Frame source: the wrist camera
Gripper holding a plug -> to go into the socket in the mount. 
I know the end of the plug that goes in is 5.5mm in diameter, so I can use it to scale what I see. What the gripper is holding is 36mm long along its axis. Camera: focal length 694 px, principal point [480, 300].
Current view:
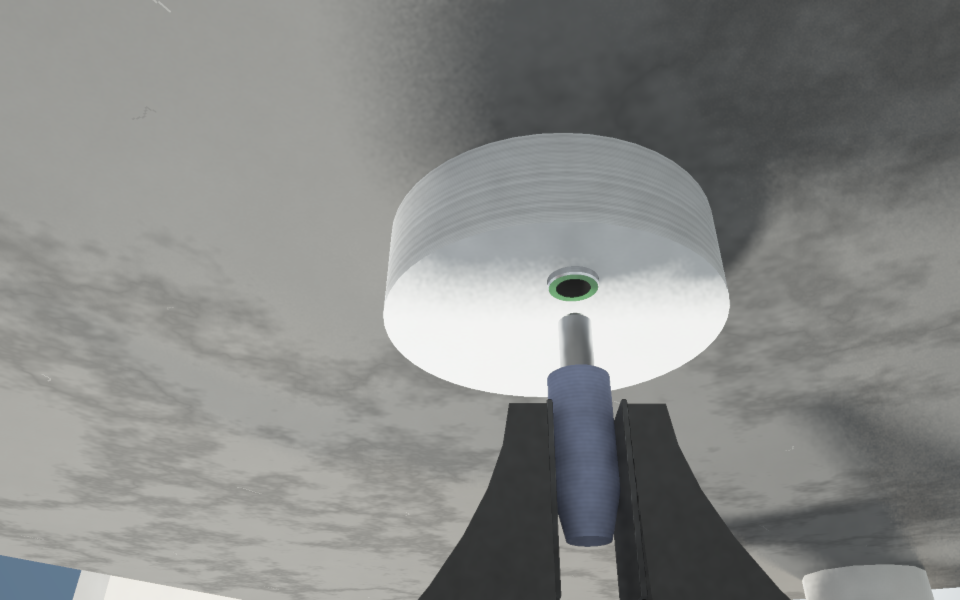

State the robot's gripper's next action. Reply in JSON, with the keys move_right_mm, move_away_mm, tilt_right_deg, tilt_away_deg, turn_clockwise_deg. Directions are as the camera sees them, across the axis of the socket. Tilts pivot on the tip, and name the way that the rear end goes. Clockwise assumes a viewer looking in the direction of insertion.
{"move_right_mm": 0.2, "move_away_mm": 0.1, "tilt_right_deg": 0, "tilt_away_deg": 0, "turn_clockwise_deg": 0}
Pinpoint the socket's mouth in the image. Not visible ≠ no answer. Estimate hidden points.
[573, 288]
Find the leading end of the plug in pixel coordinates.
[574, 318]
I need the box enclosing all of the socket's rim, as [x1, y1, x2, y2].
[555, 278, 590, 297]
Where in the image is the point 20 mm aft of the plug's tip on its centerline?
[581, 432]
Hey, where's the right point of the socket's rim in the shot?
[590, 287]
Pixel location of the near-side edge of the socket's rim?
[572, 278]
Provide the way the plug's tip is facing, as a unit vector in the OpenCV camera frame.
[0.01, -0.85, 0.53]
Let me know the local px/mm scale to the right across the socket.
5.9
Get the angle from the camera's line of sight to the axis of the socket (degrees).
57
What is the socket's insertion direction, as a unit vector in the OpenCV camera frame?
[0.01, -0.85, 0.53]
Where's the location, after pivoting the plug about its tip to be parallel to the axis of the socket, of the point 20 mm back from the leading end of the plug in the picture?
[581, 432]
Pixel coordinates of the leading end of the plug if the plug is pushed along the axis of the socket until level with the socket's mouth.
[572, 287]
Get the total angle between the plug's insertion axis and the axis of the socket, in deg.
0
